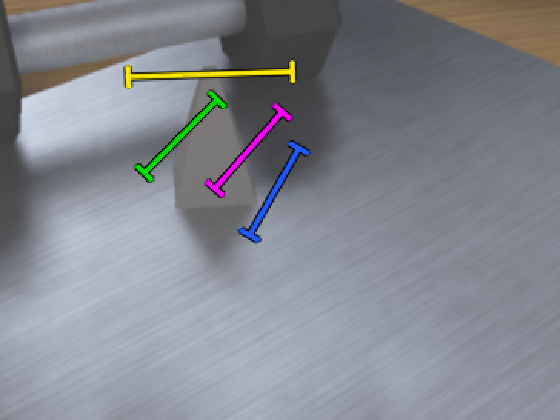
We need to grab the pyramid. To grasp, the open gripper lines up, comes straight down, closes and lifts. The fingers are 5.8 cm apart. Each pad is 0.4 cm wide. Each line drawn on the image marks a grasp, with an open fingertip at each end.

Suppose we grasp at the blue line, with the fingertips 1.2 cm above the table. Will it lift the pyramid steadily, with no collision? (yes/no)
no
